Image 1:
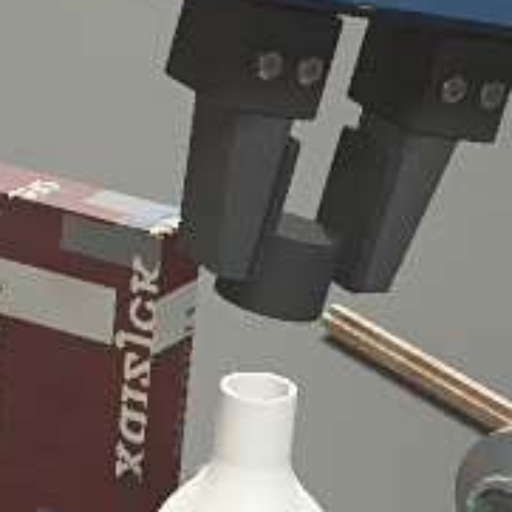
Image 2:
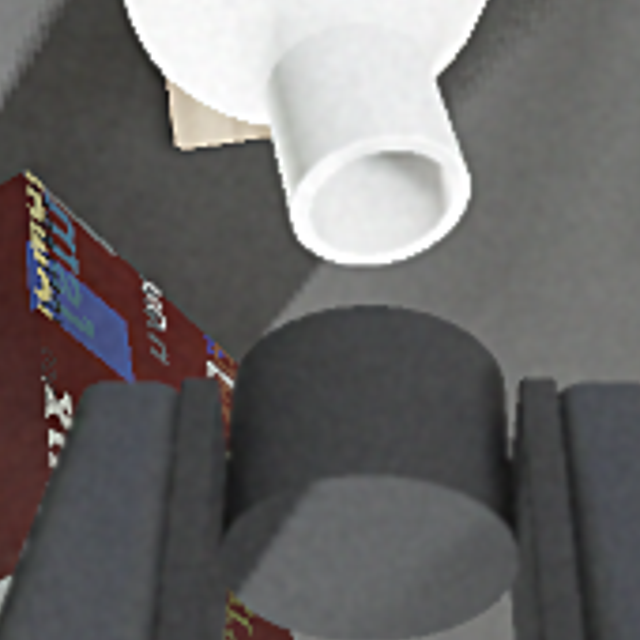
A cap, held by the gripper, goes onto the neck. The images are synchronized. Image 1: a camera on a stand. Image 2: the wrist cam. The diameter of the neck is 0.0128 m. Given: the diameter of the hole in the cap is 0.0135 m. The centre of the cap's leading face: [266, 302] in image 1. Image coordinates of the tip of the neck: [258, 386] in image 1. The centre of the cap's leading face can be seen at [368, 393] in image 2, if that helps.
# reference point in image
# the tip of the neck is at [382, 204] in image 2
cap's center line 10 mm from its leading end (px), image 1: [283, 245]
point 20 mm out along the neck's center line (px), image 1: [270, 271]
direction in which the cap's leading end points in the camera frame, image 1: [-0.24, 0.91, 0.34]
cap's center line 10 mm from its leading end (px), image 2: [368, 516]
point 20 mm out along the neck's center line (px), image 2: [448, 429]
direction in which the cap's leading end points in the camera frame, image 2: [0.00, -0.71, 0.70]
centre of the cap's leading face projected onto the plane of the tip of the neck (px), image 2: [334, 260]
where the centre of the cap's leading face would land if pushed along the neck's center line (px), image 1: [259, 372]
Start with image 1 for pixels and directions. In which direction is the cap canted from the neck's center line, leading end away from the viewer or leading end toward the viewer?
toward
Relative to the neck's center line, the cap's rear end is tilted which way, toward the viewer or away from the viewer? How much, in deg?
away, 6°
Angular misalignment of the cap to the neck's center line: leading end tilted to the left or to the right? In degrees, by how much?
left, 10°
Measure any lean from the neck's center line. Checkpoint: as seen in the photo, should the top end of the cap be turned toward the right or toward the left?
left
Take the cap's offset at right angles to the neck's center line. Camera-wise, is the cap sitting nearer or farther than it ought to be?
farther
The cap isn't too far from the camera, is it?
Yes, it is.
